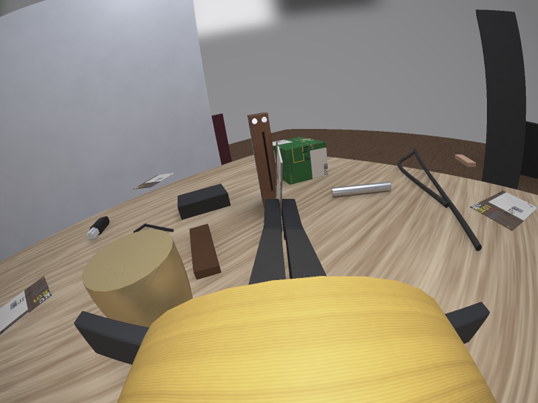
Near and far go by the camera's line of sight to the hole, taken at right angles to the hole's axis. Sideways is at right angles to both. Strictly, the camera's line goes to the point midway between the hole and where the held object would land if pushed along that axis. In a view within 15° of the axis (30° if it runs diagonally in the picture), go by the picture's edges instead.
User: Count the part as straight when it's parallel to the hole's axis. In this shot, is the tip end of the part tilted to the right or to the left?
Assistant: It's tilted to the right.
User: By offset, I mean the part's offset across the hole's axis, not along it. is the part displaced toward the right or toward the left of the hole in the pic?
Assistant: toward the right
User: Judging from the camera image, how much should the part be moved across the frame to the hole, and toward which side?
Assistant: 3.0 mm toward the left
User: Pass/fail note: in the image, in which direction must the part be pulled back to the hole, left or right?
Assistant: Left
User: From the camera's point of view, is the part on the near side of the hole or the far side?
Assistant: The far side.
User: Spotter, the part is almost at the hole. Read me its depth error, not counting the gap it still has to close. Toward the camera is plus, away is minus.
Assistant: -9.8 mm
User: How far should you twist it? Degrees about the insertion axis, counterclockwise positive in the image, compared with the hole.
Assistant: +9
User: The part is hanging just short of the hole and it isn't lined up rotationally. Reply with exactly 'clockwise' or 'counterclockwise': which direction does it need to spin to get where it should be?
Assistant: counterclockwise
